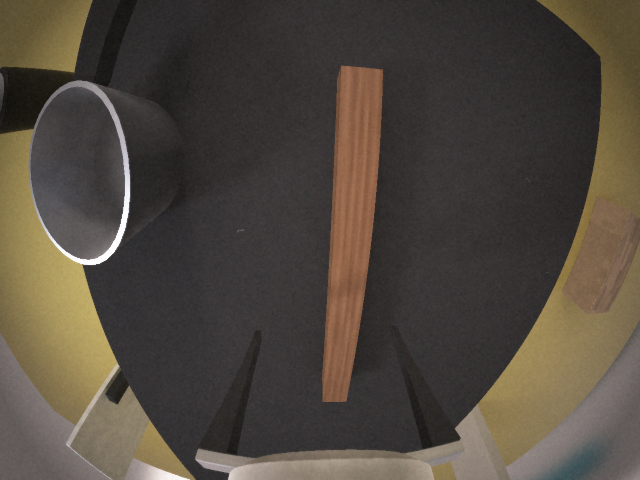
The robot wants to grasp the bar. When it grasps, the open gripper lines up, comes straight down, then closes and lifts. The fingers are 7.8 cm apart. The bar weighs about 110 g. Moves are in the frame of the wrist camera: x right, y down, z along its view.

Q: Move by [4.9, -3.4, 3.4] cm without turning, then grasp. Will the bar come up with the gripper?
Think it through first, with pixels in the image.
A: Open fingertips: [339, 271] and [441, 266]
Their height above the table: 1.0 cm
Way in: a finger hits the bar at [337, 290].
Answer: No
